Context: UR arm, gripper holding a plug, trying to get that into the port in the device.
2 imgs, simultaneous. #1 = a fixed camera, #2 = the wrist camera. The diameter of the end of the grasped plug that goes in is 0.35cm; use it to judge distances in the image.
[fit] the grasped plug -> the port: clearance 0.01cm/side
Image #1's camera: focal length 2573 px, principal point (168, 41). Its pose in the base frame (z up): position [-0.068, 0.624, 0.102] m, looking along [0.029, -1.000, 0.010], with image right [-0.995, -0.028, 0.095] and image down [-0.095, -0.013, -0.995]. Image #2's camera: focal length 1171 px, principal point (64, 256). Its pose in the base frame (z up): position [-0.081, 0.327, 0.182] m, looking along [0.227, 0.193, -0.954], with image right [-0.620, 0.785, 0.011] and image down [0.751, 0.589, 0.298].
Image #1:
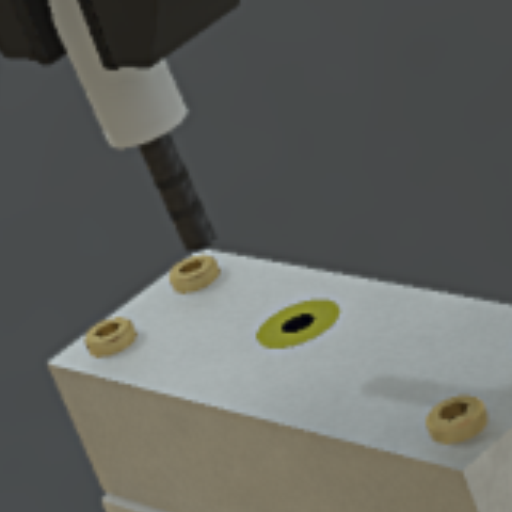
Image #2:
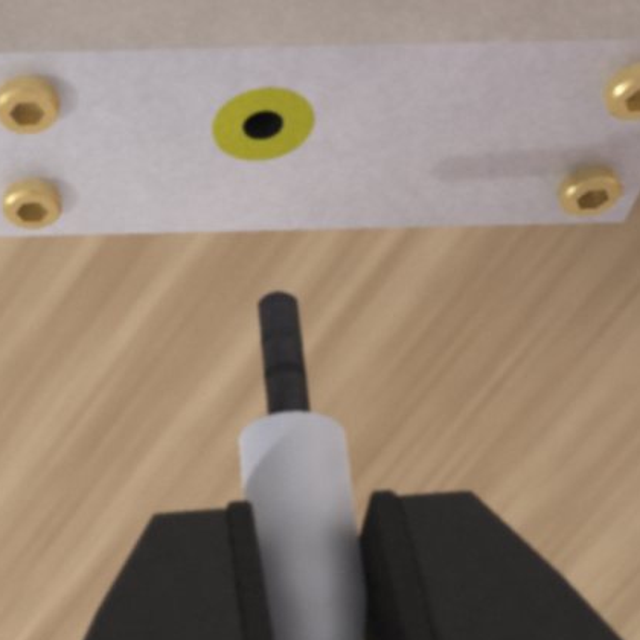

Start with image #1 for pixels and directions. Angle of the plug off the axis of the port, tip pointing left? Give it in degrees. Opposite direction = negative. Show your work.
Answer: Tip at (202, 246)
20 mm back along its center line: (124, 74)
If it were straight, that would be at (131, 73)
The difference has a component of 6.9 px left
At about 10.15 px/mm, that's 6.9 / 10.15 = 0.7 mm
Its tail end leans asin(0.7 / 20) = 2° that way, so its tip points right
Answer: -2
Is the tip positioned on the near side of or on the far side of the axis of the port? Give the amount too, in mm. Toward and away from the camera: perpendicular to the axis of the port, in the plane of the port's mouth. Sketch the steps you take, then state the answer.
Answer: Image #1: tip at (202, 246), port at (298, 323)
Image #2: tip at (277, 299), port at (263, 125)
Let g be the gap along the axis, d the offset away from image #1's camera, and s the offset to the right in image #1
s ≈ -6.1 mm
In image #1 it looks 10.8 mm out along the axis: 0.9 g + 0.44 d + 0.01 s = 10.8
In image #2 it looks 15.3 mm out along the axis: 0.71 g - 0.51 d - 0.48 s = 15.3
Solving: g = 14.2 mm, d = -4.4 mm
Answer: Near side, 4.4 mm
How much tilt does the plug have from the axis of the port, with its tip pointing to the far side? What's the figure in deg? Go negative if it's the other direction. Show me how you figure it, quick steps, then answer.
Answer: If it were straight, the plug would be seen about 66° from end-on
It's seen about 69° from end-on
Its tail end leans 69 - 66 = 3° to the far side, so its tip points to the near side
Answer: -3
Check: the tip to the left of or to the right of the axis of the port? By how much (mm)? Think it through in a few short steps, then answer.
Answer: Tip at (202, 246), port at (298, 323)
Gap along the axis ≈ 14.2 mm
Pushed straight in, it lands at (250, 363)
Its miss has a component of 58.9 px left
Scale that way ≈ 9.65 px/mm
Offset = 58.9 / 9.65 = 6.1 mm
Answer: Left, 6.1 mm
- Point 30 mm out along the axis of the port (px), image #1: (197, 73)
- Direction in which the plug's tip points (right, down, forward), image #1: [0.39, 0.87, 0.29]
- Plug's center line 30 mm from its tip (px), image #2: (312, 633)
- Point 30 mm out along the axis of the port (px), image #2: (314, 408)
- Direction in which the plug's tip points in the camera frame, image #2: [0.03, -0.78, 0.62]
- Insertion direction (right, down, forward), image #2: [-0.02, -0.78, 0.63]
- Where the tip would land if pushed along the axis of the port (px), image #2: (257, 181)
